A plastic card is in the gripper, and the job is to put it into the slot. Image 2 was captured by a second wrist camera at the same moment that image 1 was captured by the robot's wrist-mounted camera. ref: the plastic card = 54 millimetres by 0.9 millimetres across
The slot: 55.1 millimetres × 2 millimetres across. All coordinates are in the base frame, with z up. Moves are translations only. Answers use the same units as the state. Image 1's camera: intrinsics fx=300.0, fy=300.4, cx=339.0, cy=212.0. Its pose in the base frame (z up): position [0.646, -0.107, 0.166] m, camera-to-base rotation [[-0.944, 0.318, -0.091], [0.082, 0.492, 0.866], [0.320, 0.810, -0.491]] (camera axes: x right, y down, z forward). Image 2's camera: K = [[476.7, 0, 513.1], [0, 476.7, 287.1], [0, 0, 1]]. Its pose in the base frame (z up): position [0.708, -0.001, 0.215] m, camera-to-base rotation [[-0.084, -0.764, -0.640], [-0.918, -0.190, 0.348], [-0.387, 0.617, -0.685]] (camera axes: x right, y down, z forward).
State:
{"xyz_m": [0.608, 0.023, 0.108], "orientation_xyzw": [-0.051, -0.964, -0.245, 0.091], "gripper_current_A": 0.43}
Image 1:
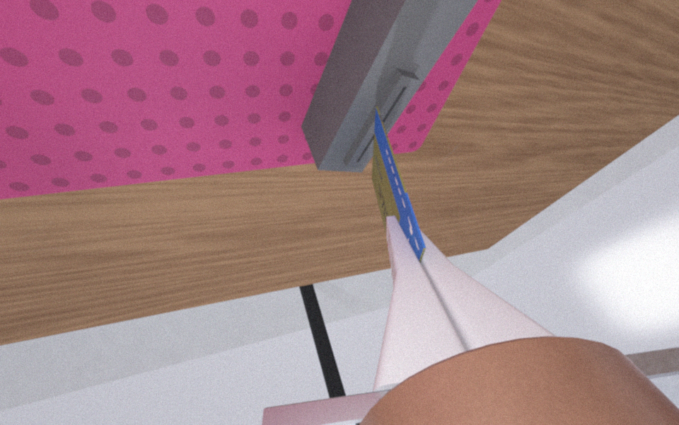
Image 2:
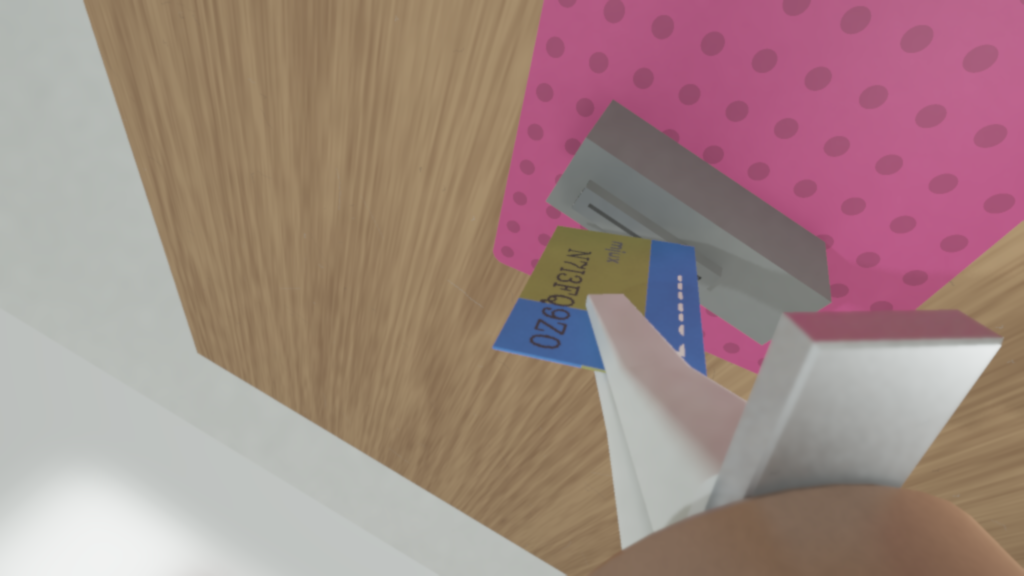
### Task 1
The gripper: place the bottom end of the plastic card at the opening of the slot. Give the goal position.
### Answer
[0.603, 0.015, 0.103]

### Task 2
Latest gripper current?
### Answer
0.43 A
